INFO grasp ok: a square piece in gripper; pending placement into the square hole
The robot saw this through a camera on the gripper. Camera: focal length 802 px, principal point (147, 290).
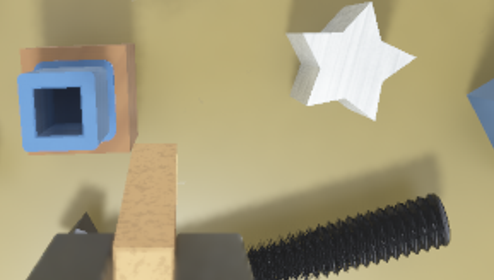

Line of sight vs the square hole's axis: 10 degrees
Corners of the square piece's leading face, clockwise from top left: (135, 144), (174, 144), (174, 181), (136, 181)
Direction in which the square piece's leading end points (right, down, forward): [0.04, -0.44, 0.90]
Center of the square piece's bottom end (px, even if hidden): (155, 163)
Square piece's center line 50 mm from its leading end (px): (148, 234)

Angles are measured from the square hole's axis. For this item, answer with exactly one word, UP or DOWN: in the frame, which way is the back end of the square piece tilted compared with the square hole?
DOWN
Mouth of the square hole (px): (58, 112)

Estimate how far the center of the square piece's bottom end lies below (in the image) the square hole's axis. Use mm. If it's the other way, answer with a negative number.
12.8

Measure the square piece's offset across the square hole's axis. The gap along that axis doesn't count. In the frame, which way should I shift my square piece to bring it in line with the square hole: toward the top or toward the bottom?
top
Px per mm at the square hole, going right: 3.7
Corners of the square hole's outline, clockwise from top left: (32, 88), (80, 87), (82, 135), (36, 136)

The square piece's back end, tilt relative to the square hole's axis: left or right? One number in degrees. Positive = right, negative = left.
0
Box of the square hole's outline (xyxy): [32, 87, 82, 136]

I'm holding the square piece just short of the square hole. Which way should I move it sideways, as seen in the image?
Left.
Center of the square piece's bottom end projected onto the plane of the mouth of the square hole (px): (156, 161)

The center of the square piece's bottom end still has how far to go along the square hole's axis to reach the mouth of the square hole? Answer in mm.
Hard to tell from nearly end-on: roughly 0 to 11 mm. A look from the side would help.
